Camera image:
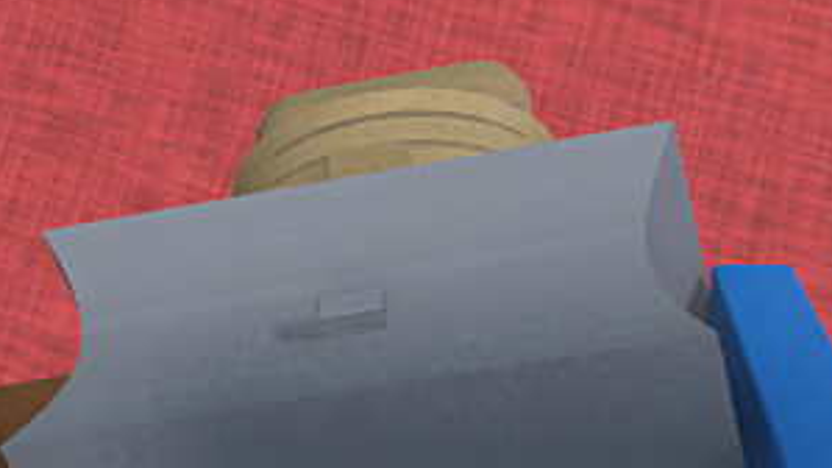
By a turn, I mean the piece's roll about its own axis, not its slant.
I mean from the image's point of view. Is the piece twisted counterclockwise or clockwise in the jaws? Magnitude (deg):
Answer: counterclockwise, 14 degrees
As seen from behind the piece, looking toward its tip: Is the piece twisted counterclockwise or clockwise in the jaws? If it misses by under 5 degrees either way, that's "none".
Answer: counterclockwise
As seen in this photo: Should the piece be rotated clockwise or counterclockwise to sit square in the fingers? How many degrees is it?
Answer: clockwise, 14 degrees
